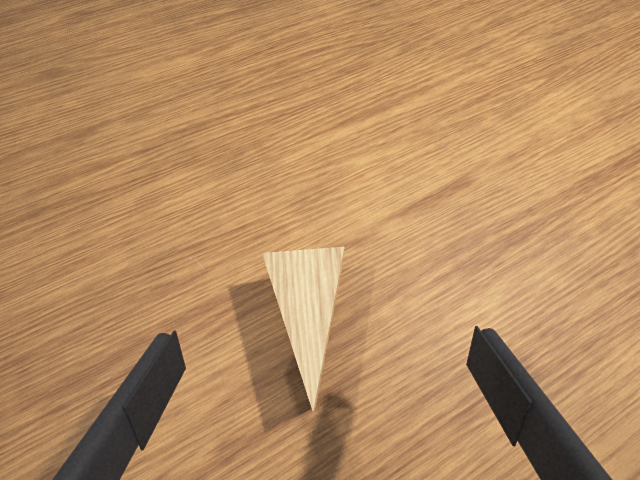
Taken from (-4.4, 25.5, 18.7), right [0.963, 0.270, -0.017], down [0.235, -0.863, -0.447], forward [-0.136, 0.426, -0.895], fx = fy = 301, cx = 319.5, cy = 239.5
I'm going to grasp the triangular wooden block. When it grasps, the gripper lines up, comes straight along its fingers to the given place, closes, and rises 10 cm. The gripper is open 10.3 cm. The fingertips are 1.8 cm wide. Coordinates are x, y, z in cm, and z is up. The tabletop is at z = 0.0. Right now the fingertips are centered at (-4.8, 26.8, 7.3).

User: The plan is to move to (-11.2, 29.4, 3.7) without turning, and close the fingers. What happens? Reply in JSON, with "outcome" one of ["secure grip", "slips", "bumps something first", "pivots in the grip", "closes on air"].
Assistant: {"outcome": "bumps something first"}
